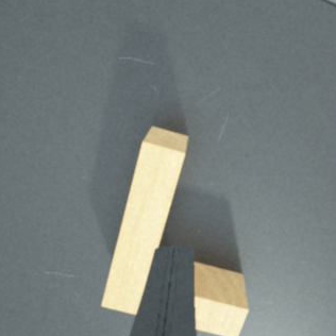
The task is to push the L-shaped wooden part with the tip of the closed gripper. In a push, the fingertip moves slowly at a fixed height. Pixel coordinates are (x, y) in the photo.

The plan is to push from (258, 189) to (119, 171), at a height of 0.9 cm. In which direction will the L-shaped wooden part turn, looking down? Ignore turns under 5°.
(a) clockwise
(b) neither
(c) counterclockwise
c
